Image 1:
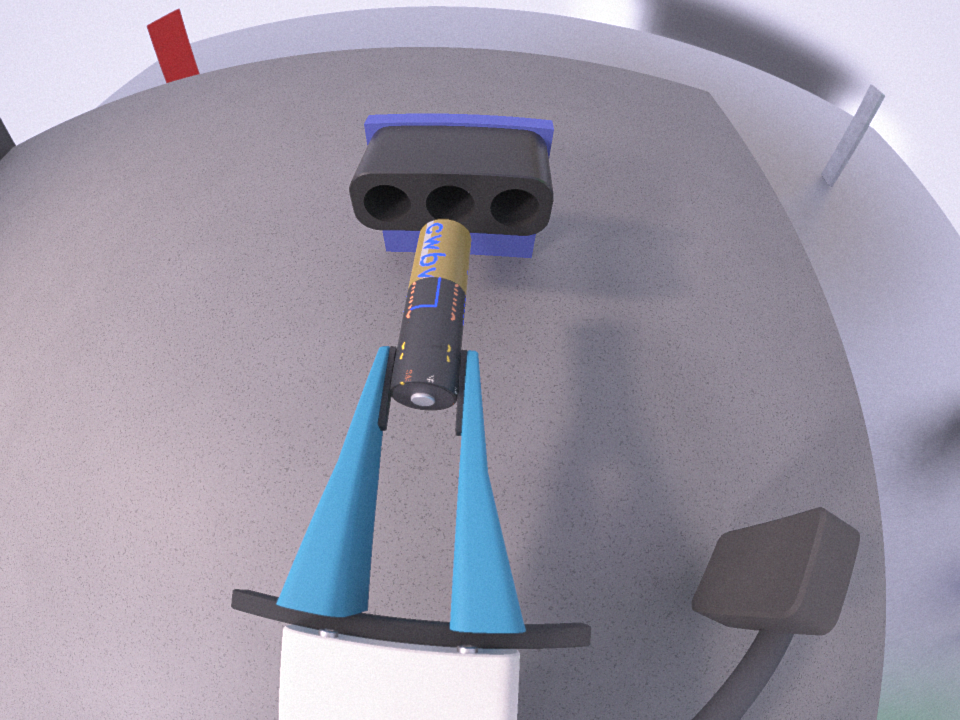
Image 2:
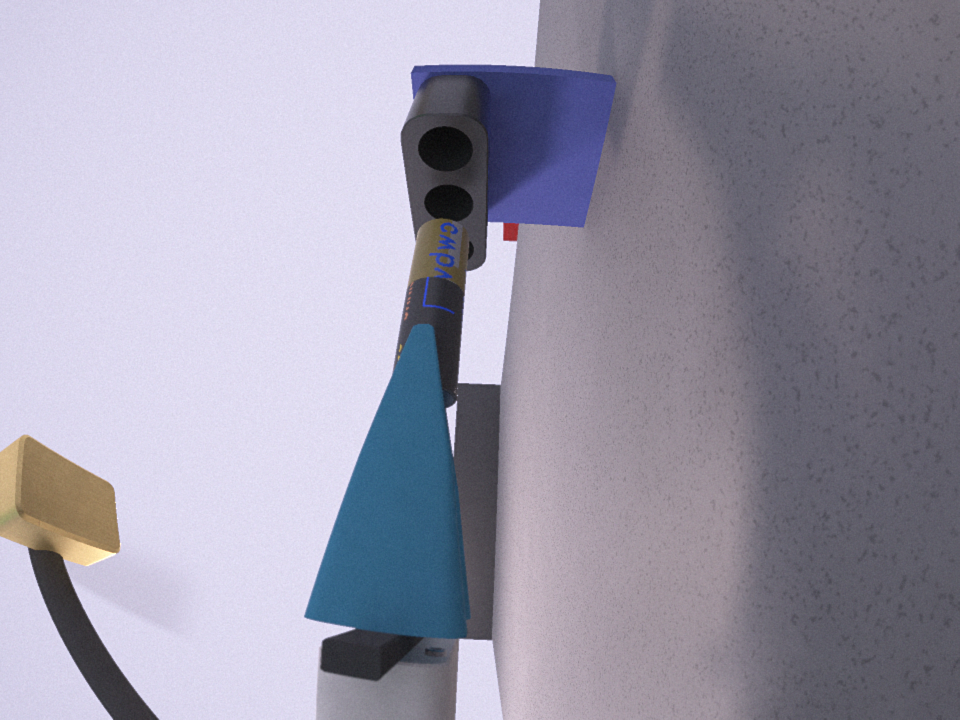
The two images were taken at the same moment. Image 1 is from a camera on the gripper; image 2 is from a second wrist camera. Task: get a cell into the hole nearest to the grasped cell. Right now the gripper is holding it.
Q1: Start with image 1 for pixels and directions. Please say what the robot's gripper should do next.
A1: It's lined up and straight, so slide it straight in.
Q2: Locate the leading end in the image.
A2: (445, 238)
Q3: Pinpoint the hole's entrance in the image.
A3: (450, 205)
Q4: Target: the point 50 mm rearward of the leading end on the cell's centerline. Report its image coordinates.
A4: (430, 342)
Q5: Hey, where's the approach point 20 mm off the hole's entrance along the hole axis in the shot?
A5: (445, 235)
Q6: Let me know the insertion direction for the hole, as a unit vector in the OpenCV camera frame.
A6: [0.04, -0.86, 0.50]
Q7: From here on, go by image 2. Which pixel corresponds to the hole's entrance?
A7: (448, 204)
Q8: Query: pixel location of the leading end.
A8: (443, 237)
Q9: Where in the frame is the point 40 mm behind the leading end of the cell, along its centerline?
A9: (432, 318)
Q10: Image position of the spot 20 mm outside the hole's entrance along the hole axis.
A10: (444, 234)
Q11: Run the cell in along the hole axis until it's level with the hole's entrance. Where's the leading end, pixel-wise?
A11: (448, 204)
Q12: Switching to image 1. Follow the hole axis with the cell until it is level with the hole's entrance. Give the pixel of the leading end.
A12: (450, 204)
